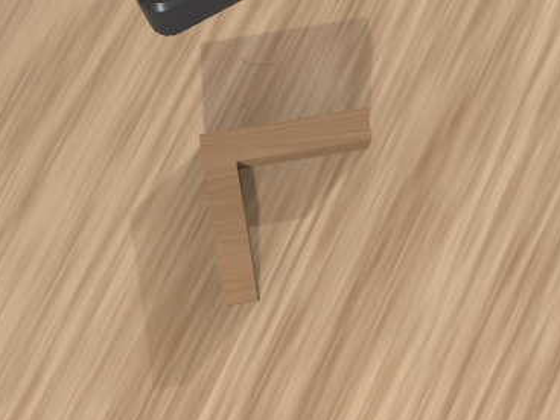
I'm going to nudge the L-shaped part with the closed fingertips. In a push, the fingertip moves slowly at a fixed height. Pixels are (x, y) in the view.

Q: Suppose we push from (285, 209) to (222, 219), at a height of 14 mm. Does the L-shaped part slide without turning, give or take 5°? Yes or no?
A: No
